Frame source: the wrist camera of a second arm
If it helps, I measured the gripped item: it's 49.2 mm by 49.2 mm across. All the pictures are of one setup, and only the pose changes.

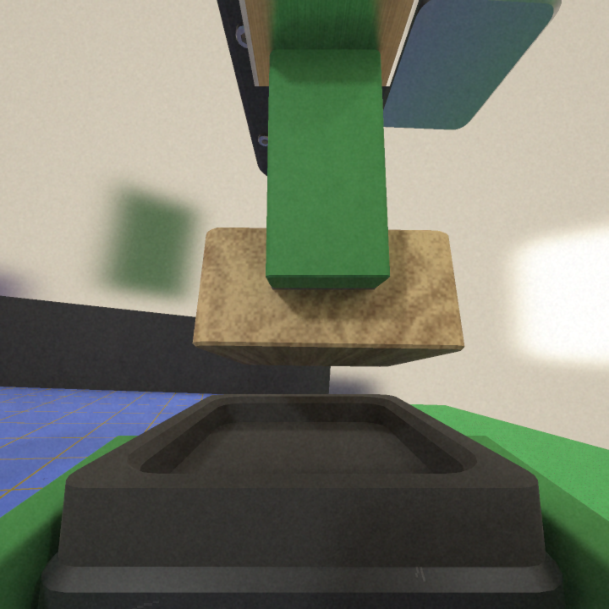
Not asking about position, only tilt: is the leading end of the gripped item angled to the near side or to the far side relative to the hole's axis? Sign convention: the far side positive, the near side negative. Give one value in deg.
-8
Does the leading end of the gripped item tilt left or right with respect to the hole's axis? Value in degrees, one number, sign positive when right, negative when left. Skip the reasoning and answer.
-1
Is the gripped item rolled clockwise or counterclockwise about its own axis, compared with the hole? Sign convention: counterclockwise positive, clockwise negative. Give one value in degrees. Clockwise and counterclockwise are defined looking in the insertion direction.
0
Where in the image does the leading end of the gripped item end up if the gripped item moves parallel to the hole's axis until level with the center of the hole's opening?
(320, 421)

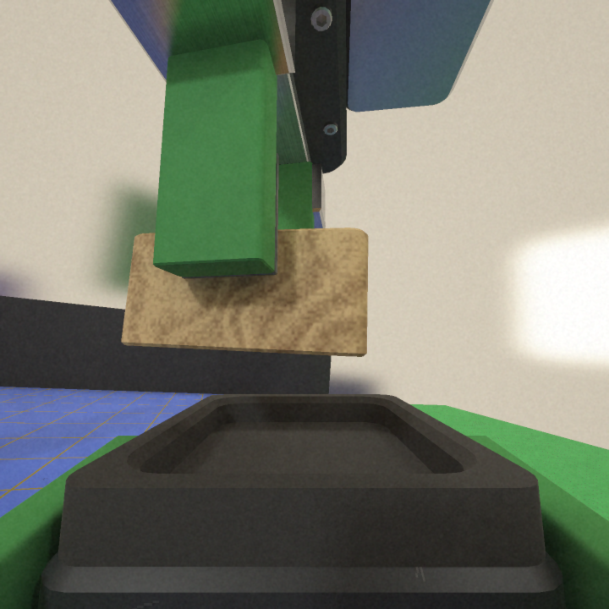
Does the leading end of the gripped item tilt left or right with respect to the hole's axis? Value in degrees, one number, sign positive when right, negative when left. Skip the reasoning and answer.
-2
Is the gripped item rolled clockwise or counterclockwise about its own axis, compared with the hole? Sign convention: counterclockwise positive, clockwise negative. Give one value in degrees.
-9
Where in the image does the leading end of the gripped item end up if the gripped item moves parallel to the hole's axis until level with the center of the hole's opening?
(266, 418)

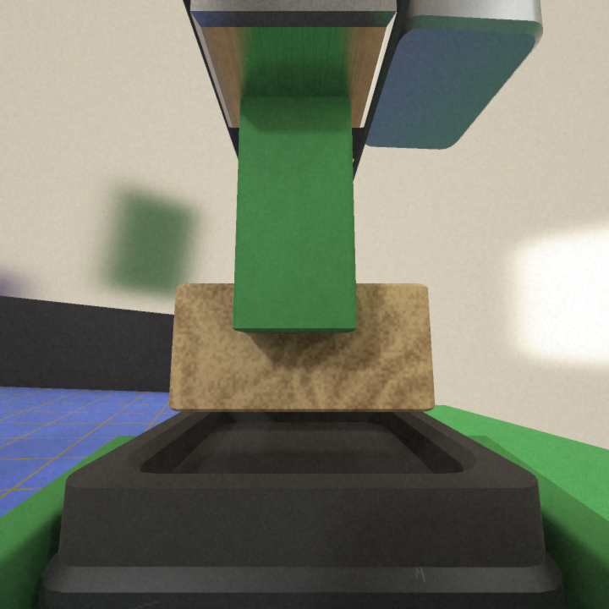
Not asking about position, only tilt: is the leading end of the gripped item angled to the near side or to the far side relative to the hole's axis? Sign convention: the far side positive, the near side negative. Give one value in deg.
0
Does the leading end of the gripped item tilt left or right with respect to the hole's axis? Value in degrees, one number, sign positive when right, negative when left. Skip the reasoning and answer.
0
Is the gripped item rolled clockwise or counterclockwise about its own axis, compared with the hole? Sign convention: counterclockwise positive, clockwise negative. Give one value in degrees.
0
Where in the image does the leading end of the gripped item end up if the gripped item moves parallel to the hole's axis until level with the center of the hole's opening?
(301, 418)

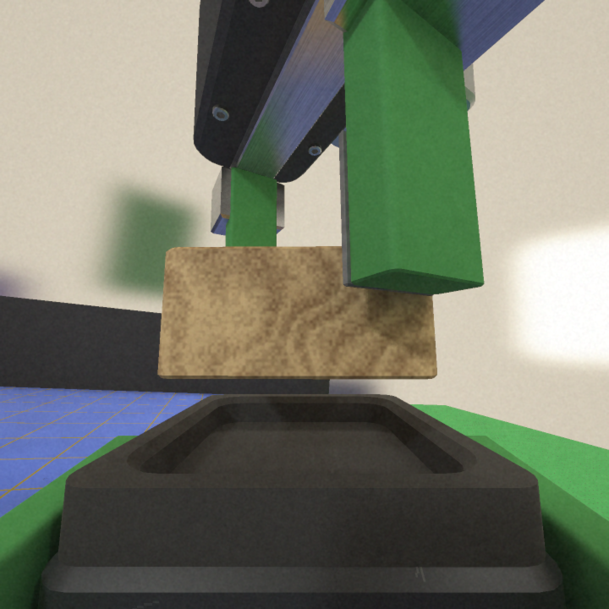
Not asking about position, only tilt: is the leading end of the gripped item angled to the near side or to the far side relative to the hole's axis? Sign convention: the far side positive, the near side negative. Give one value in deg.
0
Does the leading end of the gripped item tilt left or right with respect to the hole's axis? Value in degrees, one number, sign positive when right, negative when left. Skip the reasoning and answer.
0
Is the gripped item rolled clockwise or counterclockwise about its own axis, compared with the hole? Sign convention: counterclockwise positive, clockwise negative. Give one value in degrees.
-1
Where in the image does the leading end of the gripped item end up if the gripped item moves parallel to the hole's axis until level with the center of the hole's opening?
(299, 422)

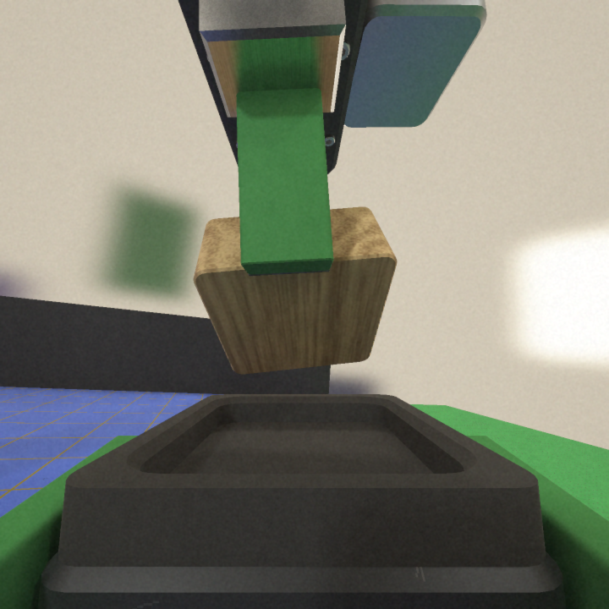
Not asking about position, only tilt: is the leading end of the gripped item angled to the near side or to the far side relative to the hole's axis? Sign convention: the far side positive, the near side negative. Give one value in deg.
-34
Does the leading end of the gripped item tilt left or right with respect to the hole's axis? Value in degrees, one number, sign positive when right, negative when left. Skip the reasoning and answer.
+6
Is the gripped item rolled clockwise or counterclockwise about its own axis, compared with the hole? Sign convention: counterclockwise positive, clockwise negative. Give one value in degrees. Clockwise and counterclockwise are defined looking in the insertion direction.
0
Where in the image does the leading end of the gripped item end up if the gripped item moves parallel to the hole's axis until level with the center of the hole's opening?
(300, 411)

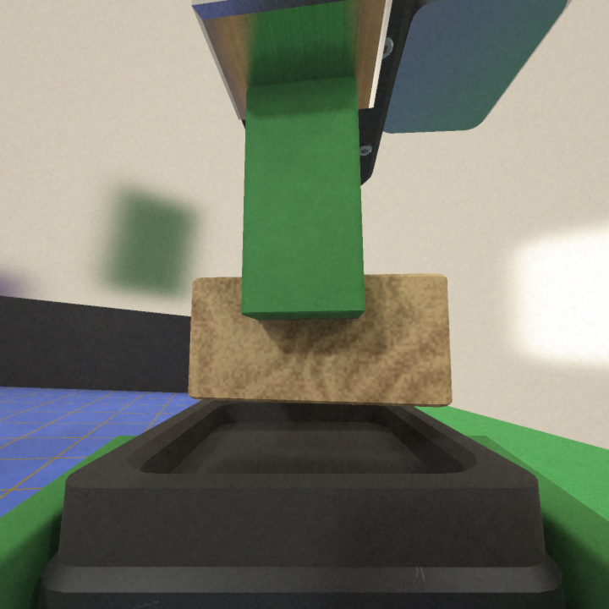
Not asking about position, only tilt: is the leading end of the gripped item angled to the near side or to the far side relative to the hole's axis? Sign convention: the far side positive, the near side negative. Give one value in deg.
+3
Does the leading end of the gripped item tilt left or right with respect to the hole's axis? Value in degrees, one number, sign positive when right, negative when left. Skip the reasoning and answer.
0
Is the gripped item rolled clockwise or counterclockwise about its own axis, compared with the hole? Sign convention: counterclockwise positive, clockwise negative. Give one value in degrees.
-6
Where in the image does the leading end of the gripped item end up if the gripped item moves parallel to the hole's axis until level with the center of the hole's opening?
(319, 418)

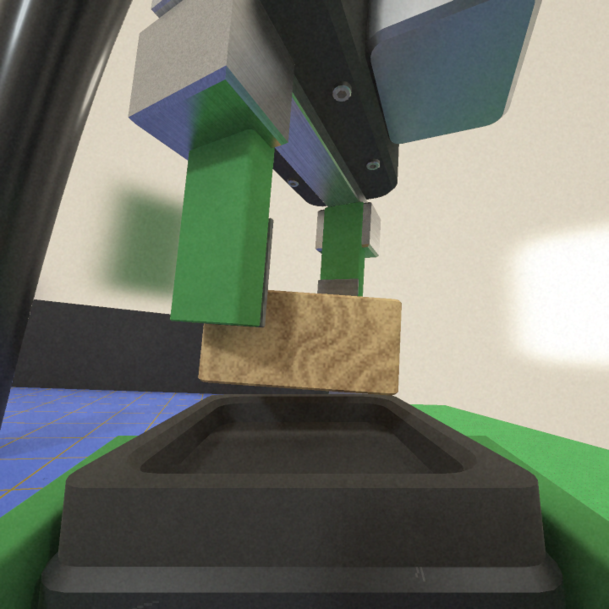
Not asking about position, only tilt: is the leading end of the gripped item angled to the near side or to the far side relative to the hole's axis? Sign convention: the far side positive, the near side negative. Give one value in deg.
+2
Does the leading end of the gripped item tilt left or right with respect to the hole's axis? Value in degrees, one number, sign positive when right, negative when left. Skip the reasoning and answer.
-4
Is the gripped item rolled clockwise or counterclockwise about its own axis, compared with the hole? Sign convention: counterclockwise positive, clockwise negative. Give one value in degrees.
+1
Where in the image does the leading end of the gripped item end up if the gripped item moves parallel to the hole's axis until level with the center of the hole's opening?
(298, 404)

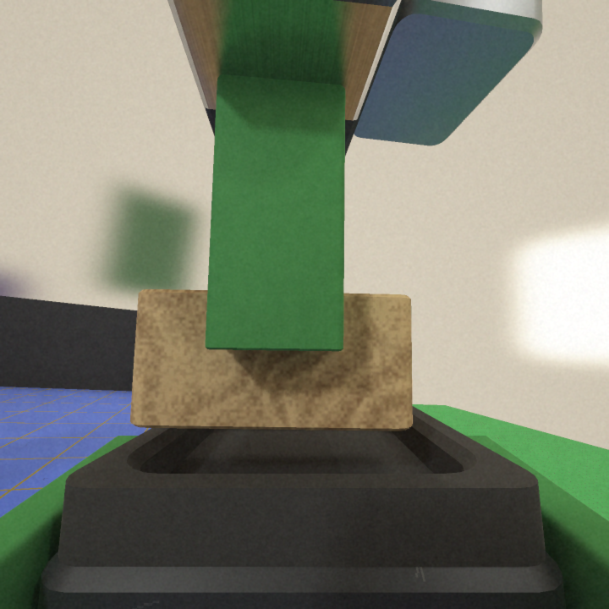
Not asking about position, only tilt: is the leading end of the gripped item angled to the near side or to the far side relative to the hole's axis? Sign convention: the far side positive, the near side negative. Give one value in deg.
+3
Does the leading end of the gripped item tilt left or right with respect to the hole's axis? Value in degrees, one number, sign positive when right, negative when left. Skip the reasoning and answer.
-1
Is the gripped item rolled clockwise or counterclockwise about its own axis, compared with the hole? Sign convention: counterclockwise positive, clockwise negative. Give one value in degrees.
+1
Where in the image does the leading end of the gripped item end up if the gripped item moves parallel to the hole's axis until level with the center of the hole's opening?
(280, 421)
